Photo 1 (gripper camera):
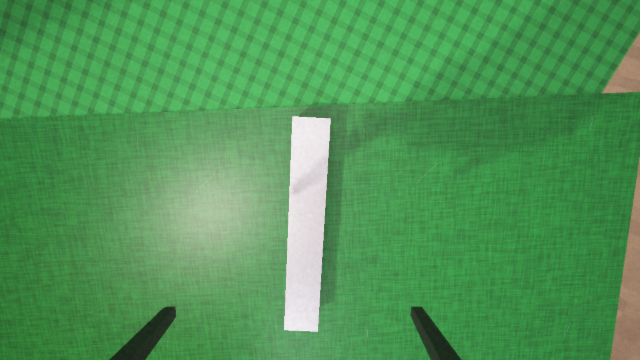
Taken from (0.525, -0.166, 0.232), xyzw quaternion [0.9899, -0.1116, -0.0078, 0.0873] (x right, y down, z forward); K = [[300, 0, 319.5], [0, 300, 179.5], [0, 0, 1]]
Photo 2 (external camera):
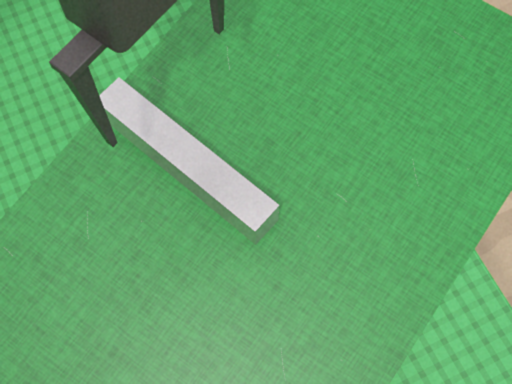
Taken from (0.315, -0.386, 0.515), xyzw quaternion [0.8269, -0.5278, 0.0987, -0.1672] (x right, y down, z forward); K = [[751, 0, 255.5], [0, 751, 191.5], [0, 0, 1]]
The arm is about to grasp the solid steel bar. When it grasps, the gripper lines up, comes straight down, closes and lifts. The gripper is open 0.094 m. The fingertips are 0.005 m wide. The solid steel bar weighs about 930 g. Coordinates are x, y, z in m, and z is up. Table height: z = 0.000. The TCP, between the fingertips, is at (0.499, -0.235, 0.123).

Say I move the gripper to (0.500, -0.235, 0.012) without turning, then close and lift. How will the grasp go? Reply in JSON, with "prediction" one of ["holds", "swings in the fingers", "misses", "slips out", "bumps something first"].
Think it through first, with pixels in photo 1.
Open fingertips: (245, 222) and (368, 222)
Their height above the table: 0.012 m
Way in: clear.
The fingers overlap it by 0.018 m from their tips.
Width at the pads: 0.025 m
Once gripped, the pads press on it head-on.
Weight: about 930 g
Center of mass: (306, 224), 0.001 m horizontally from the middle of where it's gripped
The pads can hold that.
Answer: {"prediction": "holds"}

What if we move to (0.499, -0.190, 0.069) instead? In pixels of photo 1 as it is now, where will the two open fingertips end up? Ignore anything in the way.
(196, 180) and (367, 180)

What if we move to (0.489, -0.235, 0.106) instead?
(172, 293) and (379, 292)

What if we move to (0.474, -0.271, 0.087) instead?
(182, 338) and (356, 337)

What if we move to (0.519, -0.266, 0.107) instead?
(252, 340) and (453, 340)

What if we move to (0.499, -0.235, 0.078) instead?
(213, 261) and (385, 261)

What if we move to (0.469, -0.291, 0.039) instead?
(214, 318) and (346, 318)
